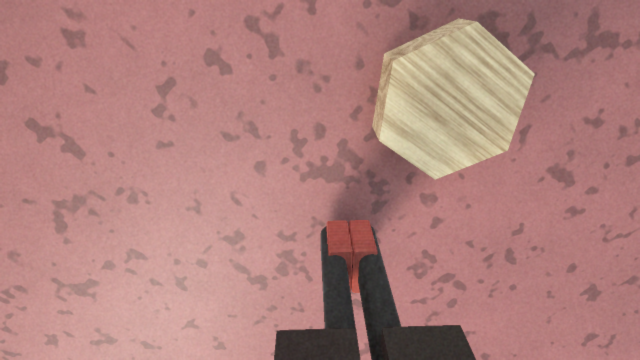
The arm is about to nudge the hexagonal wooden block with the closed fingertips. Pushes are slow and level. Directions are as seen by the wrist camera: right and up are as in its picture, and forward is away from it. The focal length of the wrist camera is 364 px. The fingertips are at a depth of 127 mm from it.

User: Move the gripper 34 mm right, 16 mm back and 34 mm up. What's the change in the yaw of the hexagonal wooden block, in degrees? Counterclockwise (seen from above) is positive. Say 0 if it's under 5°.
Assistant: 39

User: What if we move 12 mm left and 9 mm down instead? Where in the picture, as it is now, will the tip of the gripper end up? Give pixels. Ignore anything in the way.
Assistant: (311, 265)

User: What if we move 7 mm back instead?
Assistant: (349, 244)

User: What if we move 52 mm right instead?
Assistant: (497, 240)

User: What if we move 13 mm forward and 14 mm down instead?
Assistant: (344, 271)
